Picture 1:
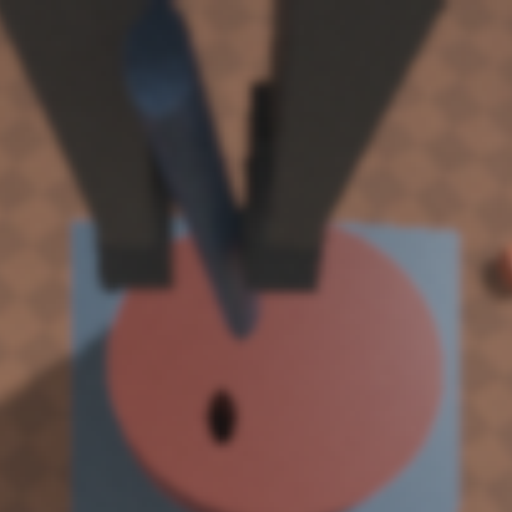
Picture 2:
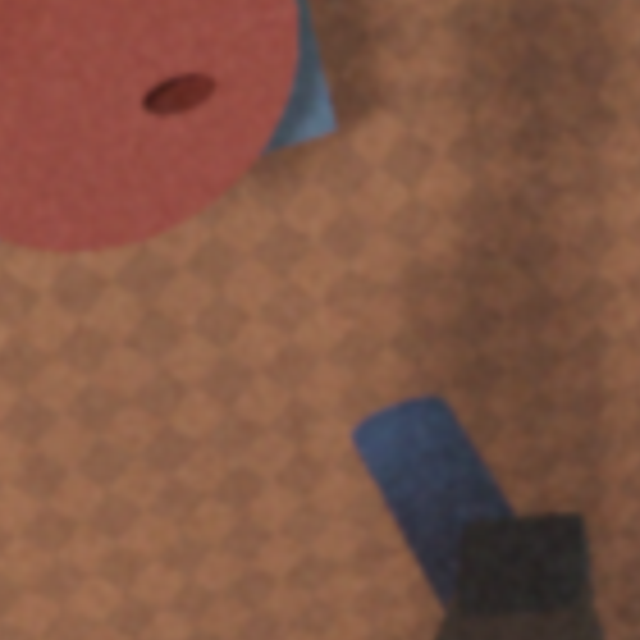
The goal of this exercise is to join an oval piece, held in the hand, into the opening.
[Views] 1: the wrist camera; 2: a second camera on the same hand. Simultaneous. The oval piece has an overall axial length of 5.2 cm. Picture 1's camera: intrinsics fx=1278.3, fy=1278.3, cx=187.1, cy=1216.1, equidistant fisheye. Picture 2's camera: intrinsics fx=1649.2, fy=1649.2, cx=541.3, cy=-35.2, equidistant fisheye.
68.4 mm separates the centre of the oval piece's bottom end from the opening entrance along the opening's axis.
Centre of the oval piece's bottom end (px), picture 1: [241, 302]
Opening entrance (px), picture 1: [221, 417]
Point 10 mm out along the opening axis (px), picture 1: [223, 405]
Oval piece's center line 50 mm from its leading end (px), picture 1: [163, 69]
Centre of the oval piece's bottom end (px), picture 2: [398, 418]
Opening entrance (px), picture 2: [179, 94]
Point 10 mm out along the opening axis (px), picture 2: [201, 128]
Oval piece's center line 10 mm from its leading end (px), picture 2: [447, 504]
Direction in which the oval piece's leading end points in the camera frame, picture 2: [-0.41, -0.41, 0.82]
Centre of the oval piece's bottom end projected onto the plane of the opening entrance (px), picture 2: [180, 94]
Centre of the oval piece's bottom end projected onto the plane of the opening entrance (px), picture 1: [221, 417]
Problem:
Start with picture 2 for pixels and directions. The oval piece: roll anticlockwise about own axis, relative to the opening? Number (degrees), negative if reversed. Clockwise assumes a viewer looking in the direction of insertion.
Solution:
0
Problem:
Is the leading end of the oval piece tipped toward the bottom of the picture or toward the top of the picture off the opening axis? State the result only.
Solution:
Up
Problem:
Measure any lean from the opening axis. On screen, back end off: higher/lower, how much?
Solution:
Lower, 7°
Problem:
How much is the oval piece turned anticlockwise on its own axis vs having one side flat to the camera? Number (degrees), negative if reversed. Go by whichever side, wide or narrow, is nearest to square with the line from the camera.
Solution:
-13
